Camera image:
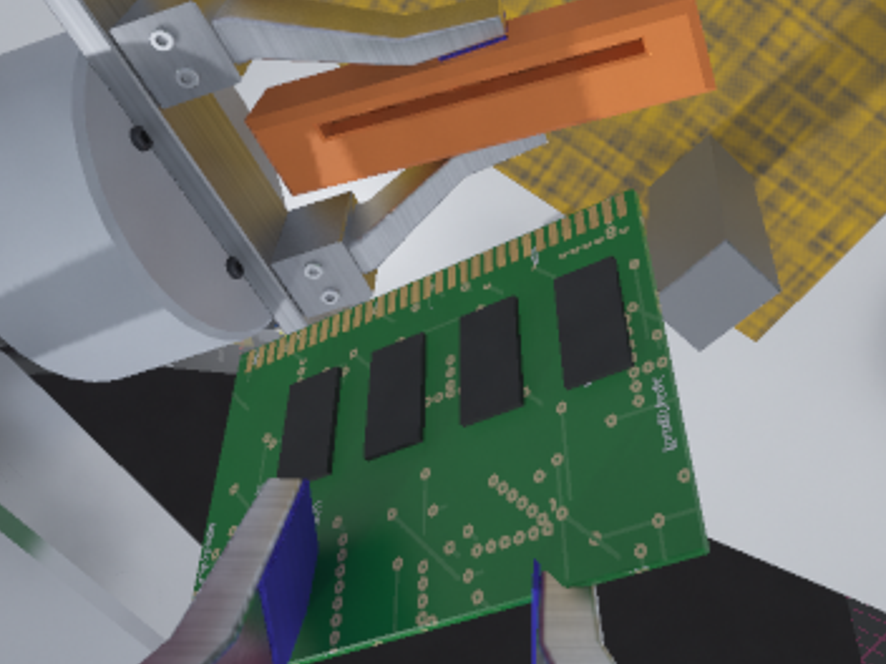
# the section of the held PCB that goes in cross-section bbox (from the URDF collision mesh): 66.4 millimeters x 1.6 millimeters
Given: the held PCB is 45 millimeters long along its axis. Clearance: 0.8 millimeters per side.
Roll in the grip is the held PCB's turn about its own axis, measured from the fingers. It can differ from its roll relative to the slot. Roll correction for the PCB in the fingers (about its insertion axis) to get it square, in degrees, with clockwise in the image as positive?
29°

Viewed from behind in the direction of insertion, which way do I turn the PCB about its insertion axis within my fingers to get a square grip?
Clockwise

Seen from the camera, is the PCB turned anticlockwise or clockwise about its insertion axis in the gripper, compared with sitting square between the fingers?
Anticlockwise

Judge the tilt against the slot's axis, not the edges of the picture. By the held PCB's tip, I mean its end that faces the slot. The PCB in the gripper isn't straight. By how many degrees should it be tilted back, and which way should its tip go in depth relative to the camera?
10°, tip away from the camera

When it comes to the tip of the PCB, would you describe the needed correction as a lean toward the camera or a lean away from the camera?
Away

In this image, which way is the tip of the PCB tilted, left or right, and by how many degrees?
Left, 11 degrees

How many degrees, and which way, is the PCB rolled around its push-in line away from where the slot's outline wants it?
11° counterclockwise.
